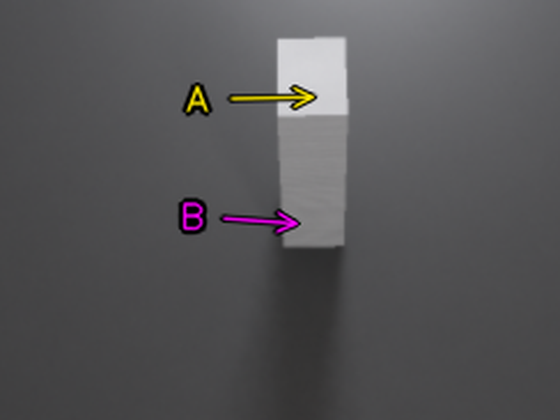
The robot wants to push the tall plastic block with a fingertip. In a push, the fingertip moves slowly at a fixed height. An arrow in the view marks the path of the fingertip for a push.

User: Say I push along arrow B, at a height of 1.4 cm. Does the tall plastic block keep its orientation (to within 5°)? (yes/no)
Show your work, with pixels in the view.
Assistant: The push goes from [223, 218] to [296, 223].
In the view, it goes mostly right.
The center of mass is at [312, 148]. Projected to the push's height, it's at [312, 192].
The push's line passes below the center of mass.
Pushing right, below the center of mass, turns it counterclockwise.
Answer: no
